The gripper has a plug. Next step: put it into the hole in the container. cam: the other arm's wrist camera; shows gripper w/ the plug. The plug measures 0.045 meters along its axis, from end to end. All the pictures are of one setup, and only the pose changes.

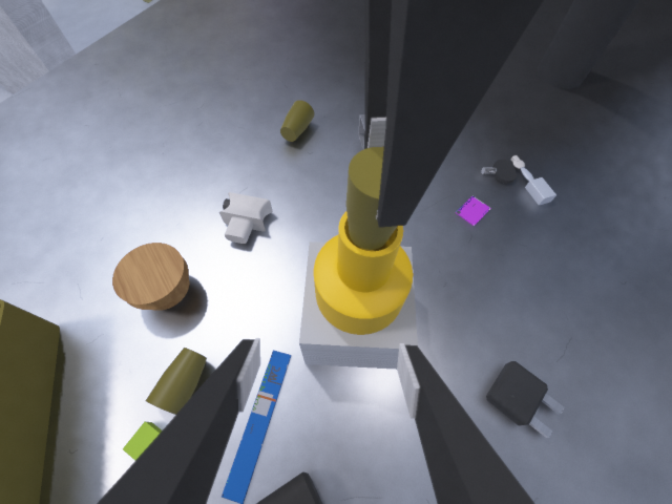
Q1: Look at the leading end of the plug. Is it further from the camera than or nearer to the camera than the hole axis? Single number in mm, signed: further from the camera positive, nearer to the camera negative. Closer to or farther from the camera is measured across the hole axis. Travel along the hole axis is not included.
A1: -3.4
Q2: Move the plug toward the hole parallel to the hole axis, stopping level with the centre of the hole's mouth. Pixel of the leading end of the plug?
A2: (368, 233)

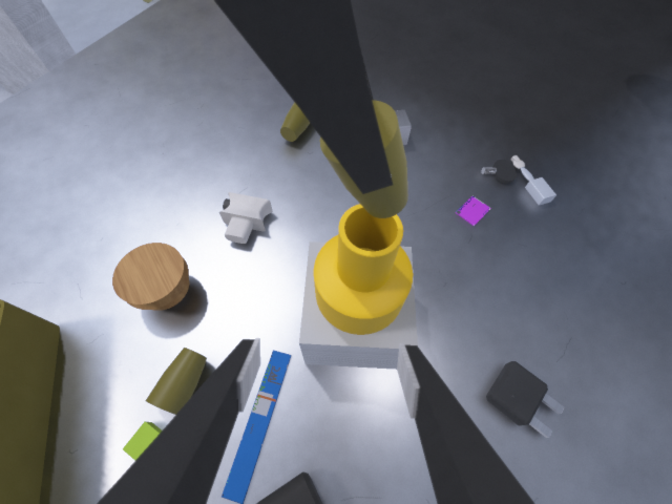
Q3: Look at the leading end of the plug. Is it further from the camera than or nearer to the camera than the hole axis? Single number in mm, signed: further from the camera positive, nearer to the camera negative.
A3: 1.5
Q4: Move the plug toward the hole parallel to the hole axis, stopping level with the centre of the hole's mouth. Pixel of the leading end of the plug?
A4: (379, 227)

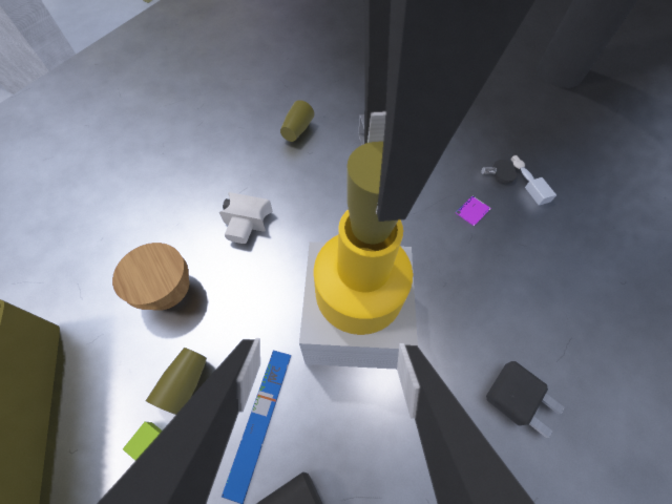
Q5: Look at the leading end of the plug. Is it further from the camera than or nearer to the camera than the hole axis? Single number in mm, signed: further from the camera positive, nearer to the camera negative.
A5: 0.0
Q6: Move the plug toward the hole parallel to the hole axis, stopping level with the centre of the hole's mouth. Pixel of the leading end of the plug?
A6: (371, 228)

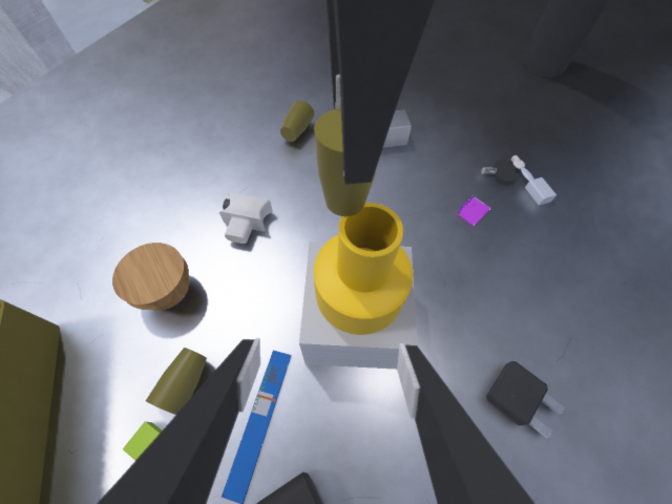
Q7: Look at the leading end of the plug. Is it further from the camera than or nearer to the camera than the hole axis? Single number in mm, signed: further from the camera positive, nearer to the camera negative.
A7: 10.3
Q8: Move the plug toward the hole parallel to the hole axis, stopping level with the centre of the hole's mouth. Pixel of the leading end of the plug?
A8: (344, 209)

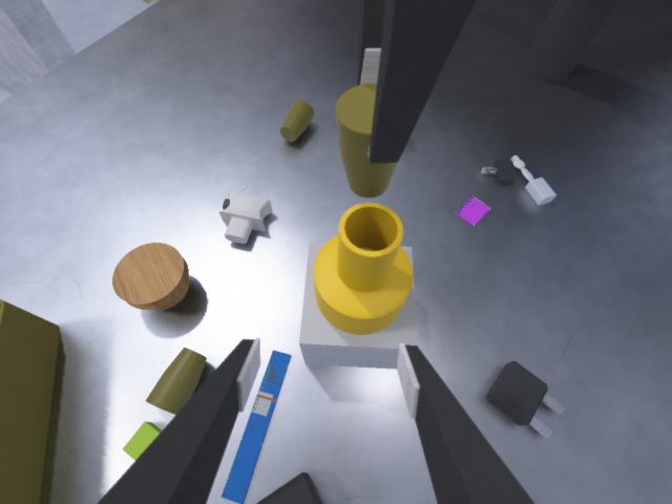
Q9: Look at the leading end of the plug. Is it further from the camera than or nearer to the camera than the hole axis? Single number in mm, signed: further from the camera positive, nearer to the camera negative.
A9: 16.5
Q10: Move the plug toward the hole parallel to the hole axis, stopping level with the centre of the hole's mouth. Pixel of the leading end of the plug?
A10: (365, 202)

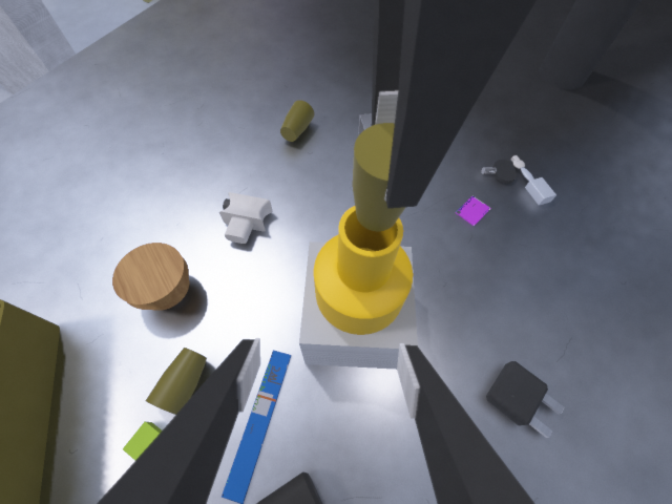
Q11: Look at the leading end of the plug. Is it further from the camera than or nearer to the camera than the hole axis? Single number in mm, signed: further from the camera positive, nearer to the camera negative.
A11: 1.9
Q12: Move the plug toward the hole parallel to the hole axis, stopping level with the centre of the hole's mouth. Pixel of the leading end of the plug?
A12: (374, 225)
